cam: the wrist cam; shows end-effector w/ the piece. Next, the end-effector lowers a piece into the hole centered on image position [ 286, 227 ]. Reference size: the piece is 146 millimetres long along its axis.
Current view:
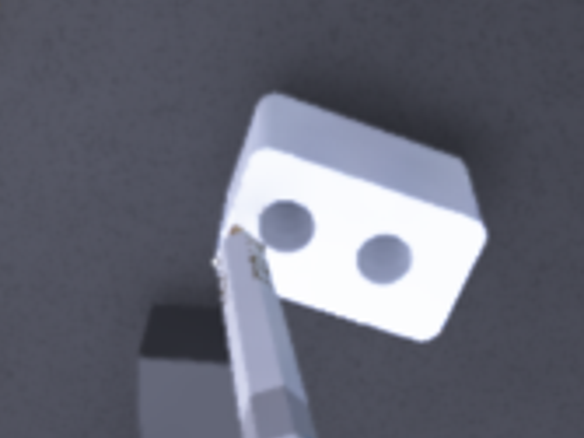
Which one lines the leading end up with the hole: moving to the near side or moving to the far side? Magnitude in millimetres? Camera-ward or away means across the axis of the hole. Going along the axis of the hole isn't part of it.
0 mm
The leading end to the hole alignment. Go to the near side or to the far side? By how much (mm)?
0 mm
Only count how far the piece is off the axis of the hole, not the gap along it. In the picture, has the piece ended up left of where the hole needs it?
Yes
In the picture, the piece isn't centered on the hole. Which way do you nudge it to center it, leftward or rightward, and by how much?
Rightward, 12 mm
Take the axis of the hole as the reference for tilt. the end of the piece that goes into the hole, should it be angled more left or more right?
right
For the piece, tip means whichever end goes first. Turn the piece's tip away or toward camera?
toward
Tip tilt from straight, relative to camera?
7.0° away from the camera.
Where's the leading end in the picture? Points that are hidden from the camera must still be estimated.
[234, 223]
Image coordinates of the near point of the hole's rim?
[290, 200]
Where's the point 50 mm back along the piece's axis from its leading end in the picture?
[253, 313]
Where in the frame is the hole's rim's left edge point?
[256, 224]
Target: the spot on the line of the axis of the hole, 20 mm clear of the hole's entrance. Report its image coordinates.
[283, 268]
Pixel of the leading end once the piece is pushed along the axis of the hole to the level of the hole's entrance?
[235, 220]
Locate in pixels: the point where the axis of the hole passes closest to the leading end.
[286, 230]
